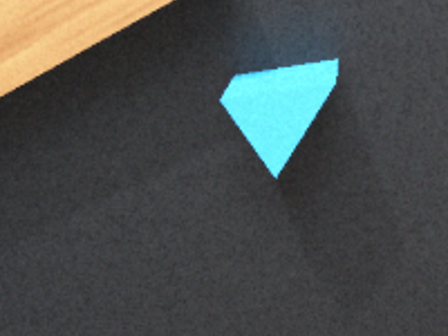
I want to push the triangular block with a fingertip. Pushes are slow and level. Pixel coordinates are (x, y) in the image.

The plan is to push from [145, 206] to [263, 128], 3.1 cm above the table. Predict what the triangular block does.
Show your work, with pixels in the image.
In the image, it goes mostly right.
The center of mass is at [281, 107]. Projected to the push's height, it's at [278, 117].
The push's line passes through the center of mass.
Pushing right, through the center of mass, slides it with almost no turn.
Answer: It slides along with almost no turn.
